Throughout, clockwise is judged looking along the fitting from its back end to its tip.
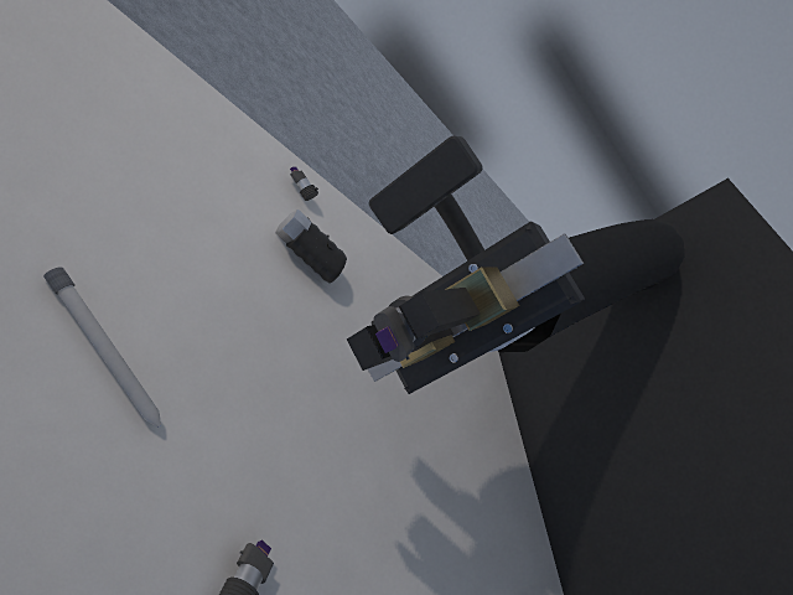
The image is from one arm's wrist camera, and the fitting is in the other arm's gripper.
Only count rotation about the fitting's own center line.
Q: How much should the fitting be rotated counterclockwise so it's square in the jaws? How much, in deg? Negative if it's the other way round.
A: -6
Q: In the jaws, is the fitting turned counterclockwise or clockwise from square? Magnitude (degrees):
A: Counterclockwise, 6°
